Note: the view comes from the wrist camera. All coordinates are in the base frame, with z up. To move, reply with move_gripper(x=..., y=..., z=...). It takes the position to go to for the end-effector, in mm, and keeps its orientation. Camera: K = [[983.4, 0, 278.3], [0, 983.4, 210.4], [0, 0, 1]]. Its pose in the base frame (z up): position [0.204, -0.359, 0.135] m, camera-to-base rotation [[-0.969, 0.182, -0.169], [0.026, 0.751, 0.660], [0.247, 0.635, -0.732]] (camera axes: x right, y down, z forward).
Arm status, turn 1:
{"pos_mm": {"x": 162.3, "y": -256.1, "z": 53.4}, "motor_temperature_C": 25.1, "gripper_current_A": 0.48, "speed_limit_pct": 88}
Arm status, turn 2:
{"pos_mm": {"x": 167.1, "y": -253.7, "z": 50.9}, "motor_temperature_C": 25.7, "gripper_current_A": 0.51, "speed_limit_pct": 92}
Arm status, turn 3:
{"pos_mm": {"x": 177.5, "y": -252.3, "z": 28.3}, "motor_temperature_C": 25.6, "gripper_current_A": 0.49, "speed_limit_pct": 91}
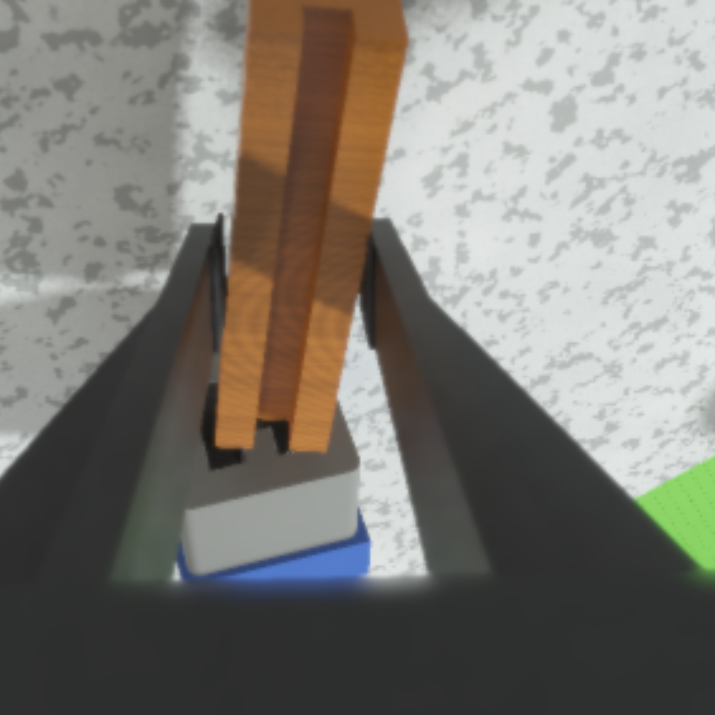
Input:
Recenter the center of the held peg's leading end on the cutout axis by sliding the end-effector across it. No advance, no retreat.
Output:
move_gripper(x=180.4, y=-252.3, z=23.8)
